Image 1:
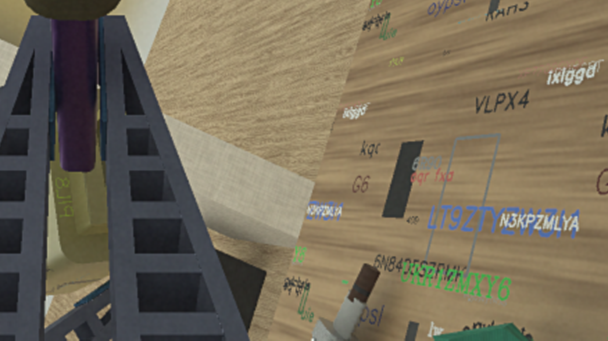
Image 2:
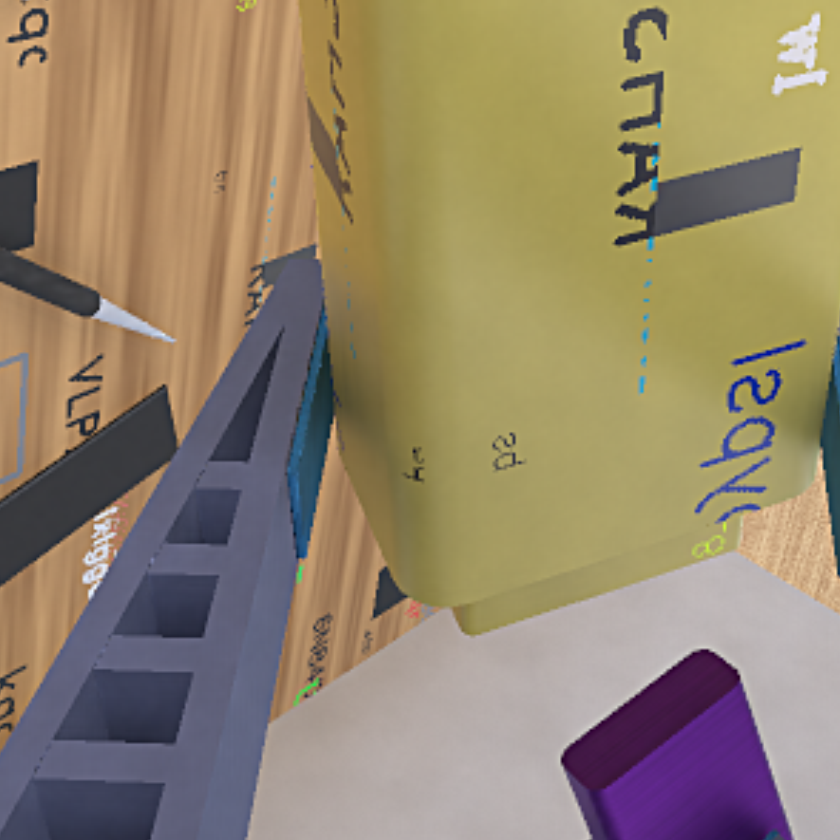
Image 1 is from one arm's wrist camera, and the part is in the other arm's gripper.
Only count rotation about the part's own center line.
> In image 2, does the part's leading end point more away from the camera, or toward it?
away
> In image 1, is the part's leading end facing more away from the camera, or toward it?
toward
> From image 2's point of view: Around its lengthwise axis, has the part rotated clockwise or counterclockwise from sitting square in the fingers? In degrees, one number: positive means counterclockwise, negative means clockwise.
+25
